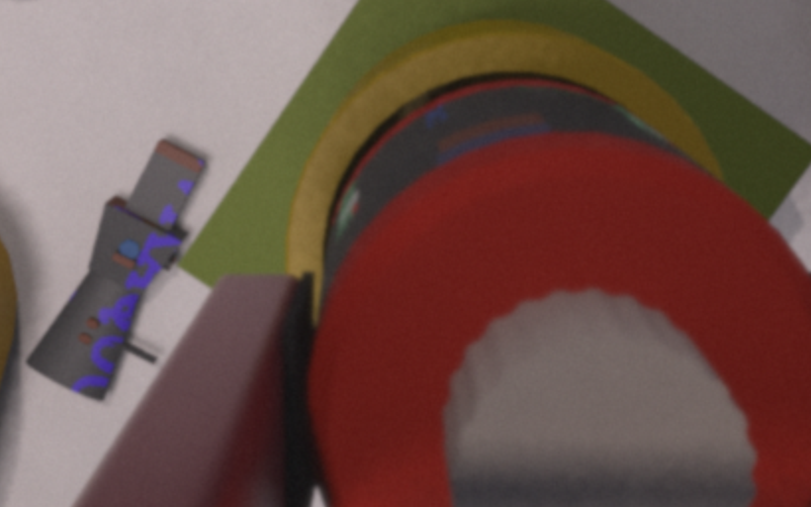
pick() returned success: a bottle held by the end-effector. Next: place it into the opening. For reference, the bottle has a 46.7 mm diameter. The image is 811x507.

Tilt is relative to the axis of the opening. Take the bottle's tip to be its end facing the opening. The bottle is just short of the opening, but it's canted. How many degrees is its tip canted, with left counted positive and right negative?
+2°

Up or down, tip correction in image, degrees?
Down 2°

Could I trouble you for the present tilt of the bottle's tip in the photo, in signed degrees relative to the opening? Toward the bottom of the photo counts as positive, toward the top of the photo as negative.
-2°
